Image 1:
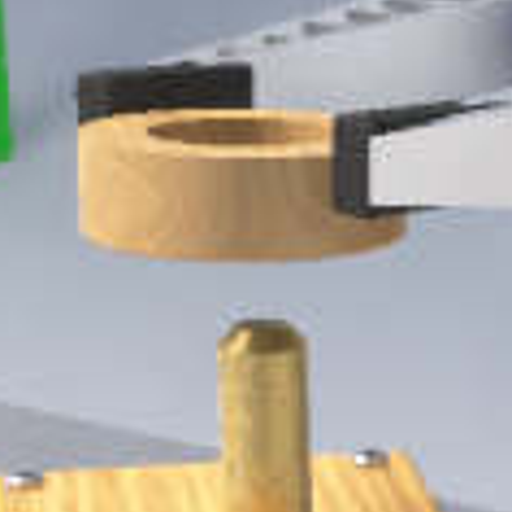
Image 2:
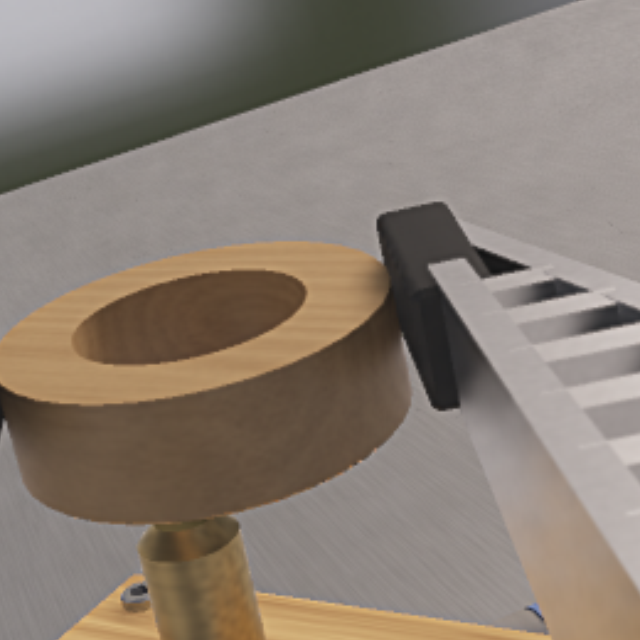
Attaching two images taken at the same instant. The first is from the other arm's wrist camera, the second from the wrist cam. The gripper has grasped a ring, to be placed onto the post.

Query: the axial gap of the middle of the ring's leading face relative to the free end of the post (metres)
0.0087 m
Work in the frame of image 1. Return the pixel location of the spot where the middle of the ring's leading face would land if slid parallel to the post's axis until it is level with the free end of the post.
(248, 313)
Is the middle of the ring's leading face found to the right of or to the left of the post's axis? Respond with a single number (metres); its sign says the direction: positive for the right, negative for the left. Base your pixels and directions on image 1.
-0.0013
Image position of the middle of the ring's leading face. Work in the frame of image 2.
(214, 426)
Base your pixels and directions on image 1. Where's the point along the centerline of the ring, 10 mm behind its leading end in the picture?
(243, 134)
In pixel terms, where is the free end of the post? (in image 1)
(261, 324)
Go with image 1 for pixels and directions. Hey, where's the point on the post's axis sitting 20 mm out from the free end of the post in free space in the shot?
(254, 129)
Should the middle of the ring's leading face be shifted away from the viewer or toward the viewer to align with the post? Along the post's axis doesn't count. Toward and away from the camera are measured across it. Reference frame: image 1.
toward
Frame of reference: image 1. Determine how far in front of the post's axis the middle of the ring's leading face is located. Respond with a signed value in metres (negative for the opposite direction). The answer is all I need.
-0.0050
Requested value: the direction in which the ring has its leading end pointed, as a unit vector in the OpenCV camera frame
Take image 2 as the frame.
[0.22, 0.93, 0.29]
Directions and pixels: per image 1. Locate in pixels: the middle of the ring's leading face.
(245, 231)
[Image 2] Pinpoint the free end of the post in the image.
(183, 516)
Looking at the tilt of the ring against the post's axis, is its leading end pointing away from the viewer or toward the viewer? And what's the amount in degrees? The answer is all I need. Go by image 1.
toward, 1°
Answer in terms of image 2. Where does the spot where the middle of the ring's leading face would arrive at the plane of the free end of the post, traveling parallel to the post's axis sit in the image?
(236, 517)
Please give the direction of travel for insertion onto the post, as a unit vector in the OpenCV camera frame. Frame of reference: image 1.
[-0.01, 0.94, 0.33]
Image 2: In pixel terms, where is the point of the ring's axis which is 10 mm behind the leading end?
(188, 317)
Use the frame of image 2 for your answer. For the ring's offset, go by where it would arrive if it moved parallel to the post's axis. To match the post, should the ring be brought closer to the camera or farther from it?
Farther
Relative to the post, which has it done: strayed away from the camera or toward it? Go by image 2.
toward
